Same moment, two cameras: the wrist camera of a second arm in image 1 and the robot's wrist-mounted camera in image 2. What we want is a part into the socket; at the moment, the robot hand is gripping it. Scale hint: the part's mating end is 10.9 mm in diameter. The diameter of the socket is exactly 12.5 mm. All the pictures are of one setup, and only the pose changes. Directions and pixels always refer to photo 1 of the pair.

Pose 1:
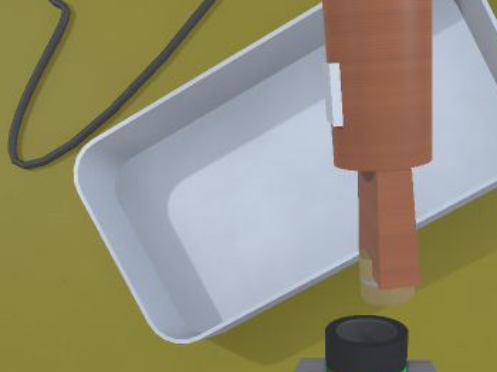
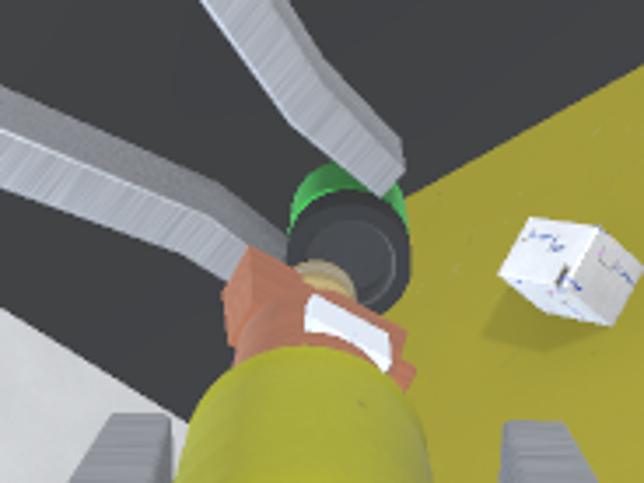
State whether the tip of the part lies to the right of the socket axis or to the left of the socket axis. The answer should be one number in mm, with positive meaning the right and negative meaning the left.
4.2
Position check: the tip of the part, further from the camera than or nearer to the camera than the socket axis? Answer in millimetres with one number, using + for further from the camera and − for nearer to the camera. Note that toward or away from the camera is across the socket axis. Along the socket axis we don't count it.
-2.2
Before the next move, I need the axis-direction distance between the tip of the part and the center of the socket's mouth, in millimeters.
8.8 mm

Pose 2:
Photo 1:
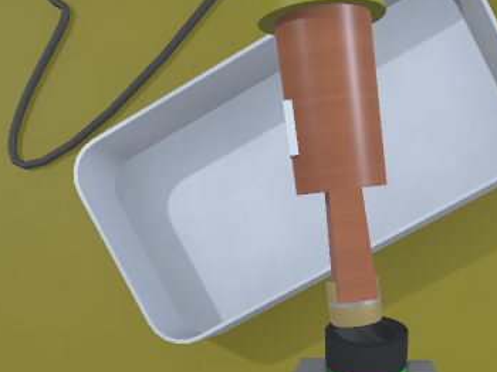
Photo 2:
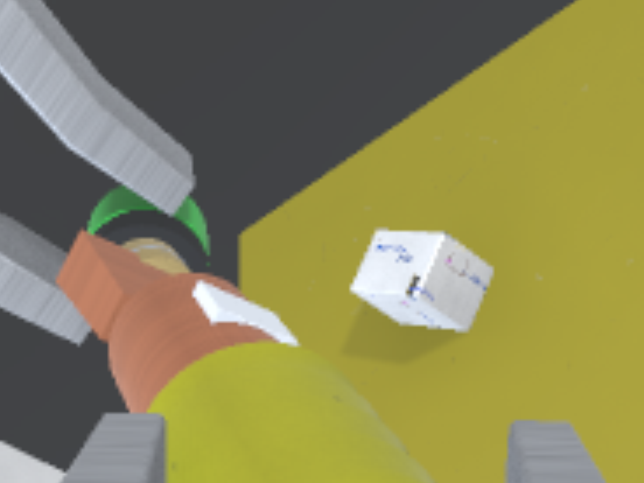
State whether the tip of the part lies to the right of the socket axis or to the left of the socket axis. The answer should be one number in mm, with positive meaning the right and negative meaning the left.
-2.2
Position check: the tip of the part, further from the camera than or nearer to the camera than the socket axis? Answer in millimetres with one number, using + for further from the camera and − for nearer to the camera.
-1.5
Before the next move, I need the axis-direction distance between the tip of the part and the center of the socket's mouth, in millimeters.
2.7 mm
